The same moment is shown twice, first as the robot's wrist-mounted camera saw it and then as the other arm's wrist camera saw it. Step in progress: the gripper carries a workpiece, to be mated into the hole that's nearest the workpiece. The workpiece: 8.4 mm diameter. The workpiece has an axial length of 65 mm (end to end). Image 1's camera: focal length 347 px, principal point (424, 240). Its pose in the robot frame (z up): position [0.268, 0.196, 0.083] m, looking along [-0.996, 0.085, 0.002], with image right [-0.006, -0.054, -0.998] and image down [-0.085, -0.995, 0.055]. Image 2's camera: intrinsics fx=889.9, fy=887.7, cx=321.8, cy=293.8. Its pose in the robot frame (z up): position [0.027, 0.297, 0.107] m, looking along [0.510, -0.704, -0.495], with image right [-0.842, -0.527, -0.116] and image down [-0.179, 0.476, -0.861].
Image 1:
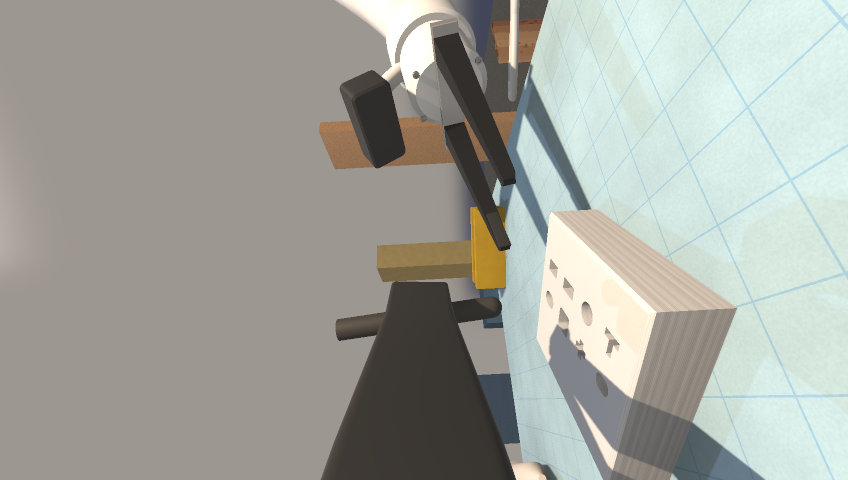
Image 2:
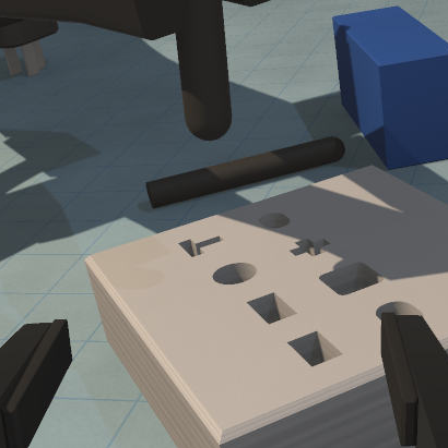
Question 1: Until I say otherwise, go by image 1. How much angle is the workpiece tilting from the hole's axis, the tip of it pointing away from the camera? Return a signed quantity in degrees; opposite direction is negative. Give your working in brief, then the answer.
If it were straight, the workpiece would be seen about 78° from end-on
It's seen about 81° from end-on
Its rear end leans 81 - 78 = 3° further from the camera, so its tip points nearer to the camera
Answer: -3

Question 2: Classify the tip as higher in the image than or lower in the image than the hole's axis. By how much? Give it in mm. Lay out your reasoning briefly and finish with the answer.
Tip at (501, 305), hole at (586, 313)
Gap along the axis ≈ 30.9 mm
Pushed straight in, it lands at (580, 301)
Its miss has a component of 13.0 px toward the top of the picture
Scale that way ≈ 2.68 px/mm
Offset = 13.0 / 2.68 = 4.9 mm
Answer: 4.9 mm higher

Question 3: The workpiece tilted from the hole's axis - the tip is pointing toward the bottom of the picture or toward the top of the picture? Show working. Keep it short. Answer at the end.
Tip at (501, 305)
50 mm back along its center line: (375, 324)
If it were straight, that would be at (373, 312)
The difference has a component of 12.0 px toward the bottom of the picture
At about 2.61 px/mm, that's 12.0 / 2.61 = 4.6 mm
Its rear end leans asin(4.6 / 50) = 5° that way, so its tip points toward the top of the picture
Answer: up

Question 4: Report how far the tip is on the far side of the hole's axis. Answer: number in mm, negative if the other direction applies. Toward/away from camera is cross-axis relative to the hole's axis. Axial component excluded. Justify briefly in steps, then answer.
Image 1: tip at (501, 305), hole at (586, 313)
Image 2: tip at (210, 139), hole at (234, 273)
Let g be the gap along the axis, d the offset away from image 1's camera, and s the offset downward in image 1
s ≈ -4.8 mm
In image 1 it looks 29.7 mm out along the axis: 0.91 g + 0.4 d + 0.01 s = 29.7
In image 2 it looks 0.2 mm across the axis (right is positive): 0.82 d + 0.57 s = 0.2
Solving: g = 31.1 mm, d = 3.6 mm
Answer: +3.6
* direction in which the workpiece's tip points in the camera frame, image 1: [0.99, -0.15, -0.02]
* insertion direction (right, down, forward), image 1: [1.00, -0.05, 0.00]
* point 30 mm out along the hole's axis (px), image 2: (208, 134)
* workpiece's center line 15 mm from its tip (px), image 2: (202, 55)
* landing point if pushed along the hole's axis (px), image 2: (238, 287)
